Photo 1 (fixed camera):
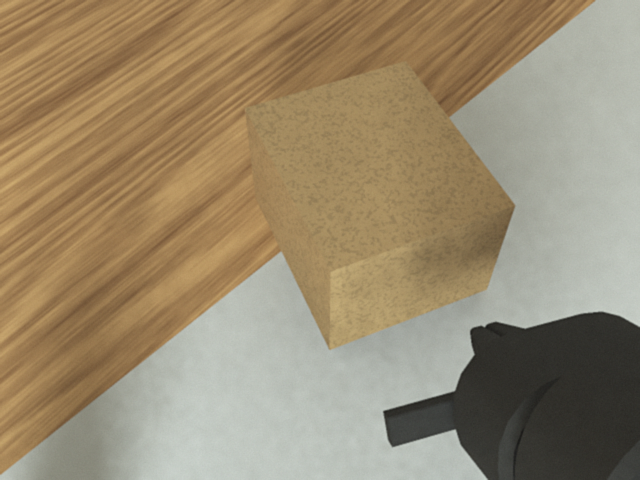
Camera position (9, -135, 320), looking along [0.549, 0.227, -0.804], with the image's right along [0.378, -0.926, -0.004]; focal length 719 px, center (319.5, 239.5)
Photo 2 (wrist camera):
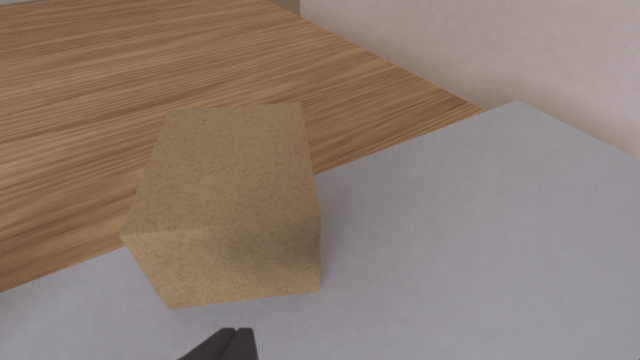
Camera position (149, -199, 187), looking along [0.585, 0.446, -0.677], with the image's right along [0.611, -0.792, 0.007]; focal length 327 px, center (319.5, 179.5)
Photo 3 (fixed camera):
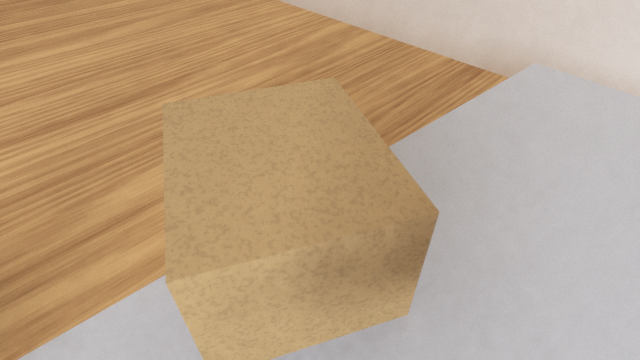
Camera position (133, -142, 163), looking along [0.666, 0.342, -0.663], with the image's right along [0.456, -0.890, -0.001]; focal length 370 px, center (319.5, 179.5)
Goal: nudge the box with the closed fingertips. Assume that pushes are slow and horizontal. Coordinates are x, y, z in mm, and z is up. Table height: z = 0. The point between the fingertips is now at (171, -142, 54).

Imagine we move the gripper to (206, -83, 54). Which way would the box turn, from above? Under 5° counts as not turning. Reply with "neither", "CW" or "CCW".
CW

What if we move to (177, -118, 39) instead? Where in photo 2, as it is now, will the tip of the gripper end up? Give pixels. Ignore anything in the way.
(216, 309)

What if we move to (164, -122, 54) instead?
(190, 321)
